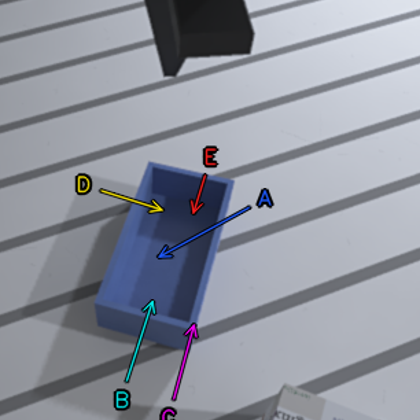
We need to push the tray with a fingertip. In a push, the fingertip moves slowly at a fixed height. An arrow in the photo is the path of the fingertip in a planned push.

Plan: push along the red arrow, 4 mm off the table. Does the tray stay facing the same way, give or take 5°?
Yes
